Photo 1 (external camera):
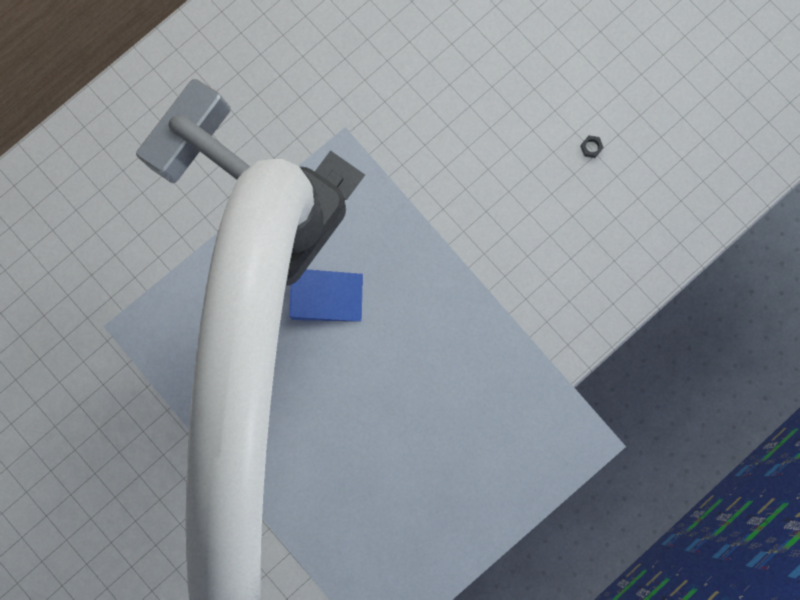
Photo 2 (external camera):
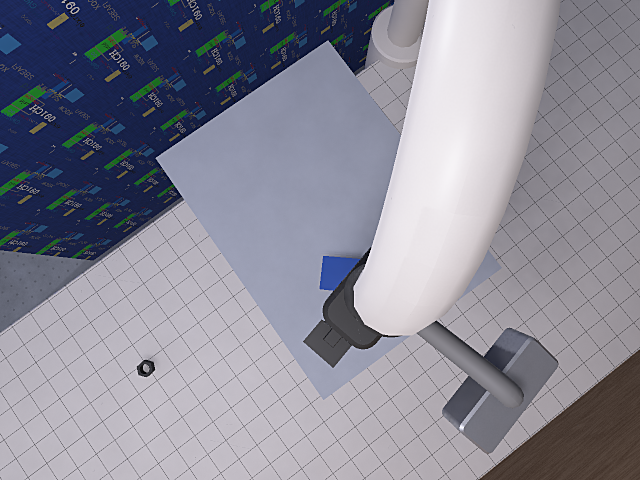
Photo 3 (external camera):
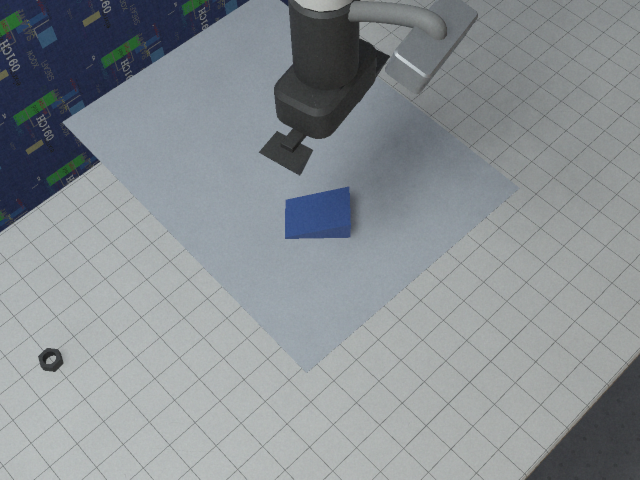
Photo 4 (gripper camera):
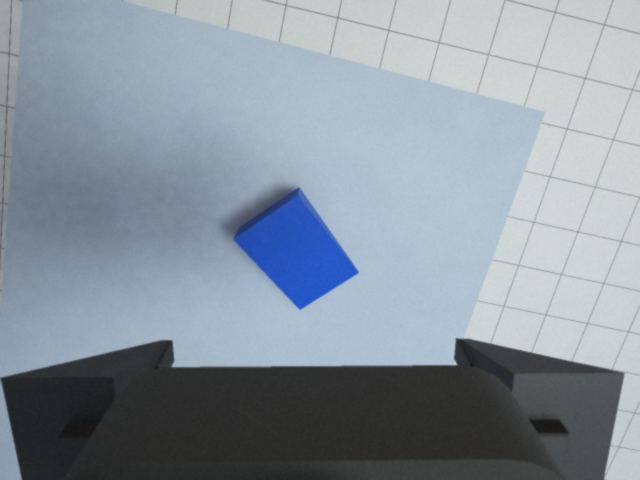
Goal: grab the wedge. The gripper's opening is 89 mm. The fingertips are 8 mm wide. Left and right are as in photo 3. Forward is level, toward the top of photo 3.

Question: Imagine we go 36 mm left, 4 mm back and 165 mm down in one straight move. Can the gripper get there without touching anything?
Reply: No.
